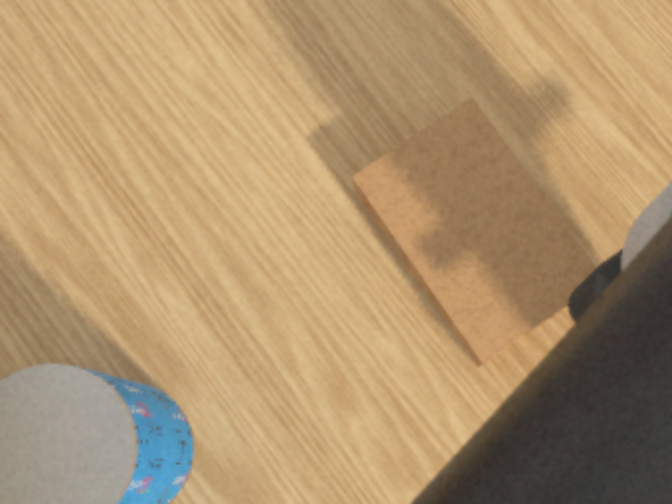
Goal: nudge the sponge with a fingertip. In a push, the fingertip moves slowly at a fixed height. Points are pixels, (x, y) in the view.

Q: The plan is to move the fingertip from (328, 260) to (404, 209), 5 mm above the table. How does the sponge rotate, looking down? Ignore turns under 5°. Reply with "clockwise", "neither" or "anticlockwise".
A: clockwise
